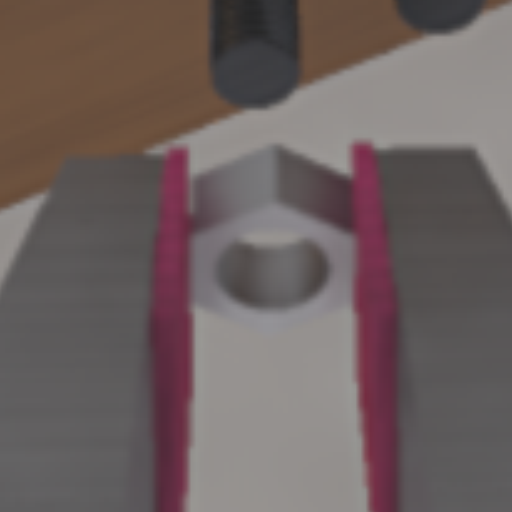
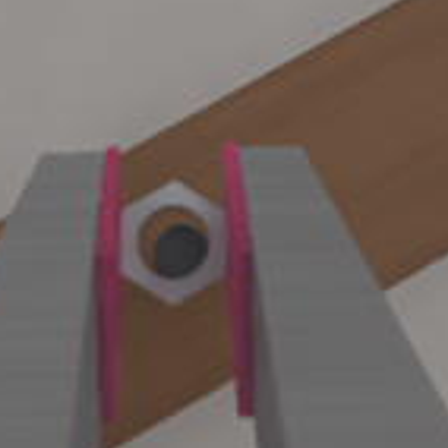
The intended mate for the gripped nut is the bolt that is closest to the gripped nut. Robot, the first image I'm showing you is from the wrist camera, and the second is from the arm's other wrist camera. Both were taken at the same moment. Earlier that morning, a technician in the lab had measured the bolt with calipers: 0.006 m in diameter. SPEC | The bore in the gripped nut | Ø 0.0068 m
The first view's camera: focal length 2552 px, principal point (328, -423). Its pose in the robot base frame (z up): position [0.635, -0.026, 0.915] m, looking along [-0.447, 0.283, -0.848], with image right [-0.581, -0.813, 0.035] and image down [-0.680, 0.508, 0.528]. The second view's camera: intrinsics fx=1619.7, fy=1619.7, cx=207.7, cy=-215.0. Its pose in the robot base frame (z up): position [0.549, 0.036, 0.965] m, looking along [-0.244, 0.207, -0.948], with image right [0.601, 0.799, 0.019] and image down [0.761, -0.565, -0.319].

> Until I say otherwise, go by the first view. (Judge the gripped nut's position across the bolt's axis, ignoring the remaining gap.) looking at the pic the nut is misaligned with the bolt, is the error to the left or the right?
to the right
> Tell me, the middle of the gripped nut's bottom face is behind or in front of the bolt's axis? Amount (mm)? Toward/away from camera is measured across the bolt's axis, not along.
behind, 0.3 mm
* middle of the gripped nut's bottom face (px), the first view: (271, 206)
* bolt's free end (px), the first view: (255, 78)
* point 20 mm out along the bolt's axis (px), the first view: (259, 321)
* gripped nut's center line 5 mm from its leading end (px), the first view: (272, 269)
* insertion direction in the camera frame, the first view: [-0.03, -0.53, 0.85]
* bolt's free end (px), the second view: (181, 253)
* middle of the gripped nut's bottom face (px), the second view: (173, 244)
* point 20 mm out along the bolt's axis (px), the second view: (182, 243)
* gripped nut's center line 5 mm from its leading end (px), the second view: (173, 242)
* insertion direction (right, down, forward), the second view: [-0.02, 0.32, 0.95]
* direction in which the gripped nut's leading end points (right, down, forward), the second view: [-0.02, 0.32, 0.95]
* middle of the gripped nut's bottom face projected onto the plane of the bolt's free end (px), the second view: (173, 250)
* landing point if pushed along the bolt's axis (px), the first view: (268, 82)
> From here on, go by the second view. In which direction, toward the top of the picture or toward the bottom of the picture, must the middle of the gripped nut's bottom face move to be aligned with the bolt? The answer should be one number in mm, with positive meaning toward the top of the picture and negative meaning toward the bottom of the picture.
-0.3
